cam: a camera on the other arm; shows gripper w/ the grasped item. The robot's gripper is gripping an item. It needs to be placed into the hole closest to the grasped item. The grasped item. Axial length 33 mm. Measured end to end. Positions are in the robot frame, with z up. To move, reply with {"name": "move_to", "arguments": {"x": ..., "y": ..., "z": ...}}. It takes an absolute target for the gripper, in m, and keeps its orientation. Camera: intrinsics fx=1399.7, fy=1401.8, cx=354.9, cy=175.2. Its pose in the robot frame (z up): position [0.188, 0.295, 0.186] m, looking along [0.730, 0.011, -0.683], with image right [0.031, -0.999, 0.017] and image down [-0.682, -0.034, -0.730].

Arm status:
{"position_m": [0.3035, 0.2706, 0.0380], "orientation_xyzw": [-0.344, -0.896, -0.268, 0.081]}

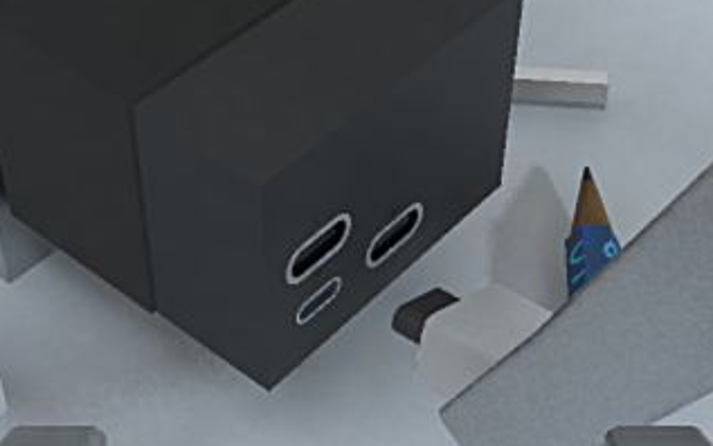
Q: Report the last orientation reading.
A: [-0.344, -0.896, -0.268, 0.081]
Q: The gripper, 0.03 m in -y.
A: {"name": "move_to", "arguments": {"x": 0.3035, "y": 0.2406, "z": 0.0380}}
